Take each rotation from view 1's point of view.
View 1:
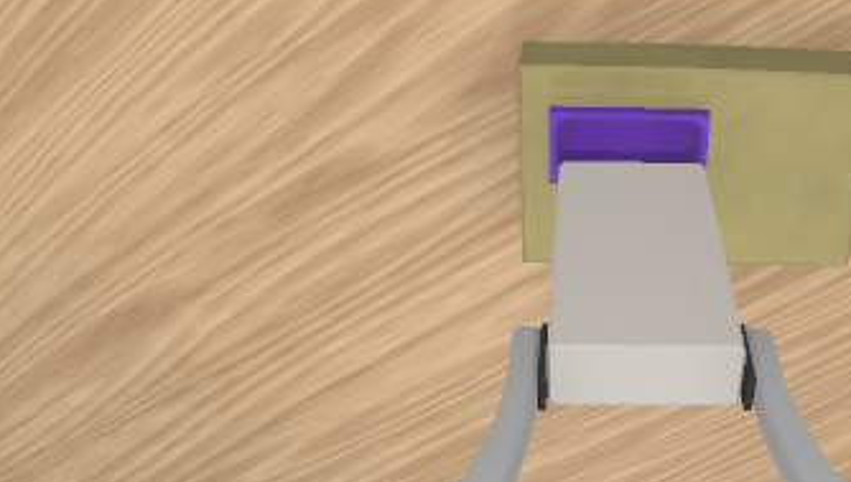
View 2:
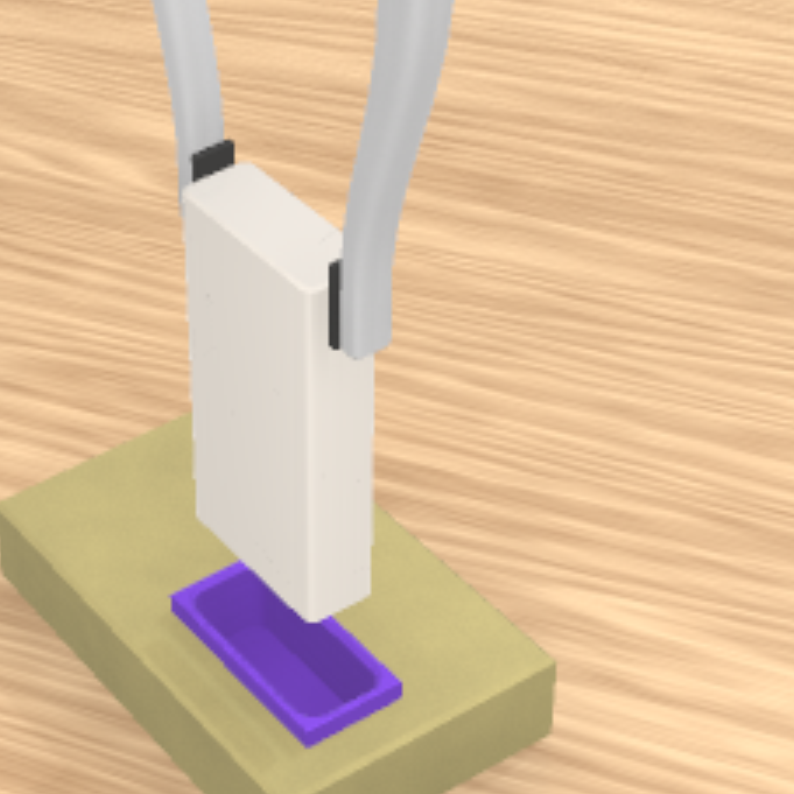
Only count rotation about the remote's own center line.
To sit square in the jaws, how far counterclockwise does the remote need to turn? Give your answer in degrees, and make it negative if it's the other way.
0
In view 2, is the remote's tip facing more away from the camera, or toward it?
away
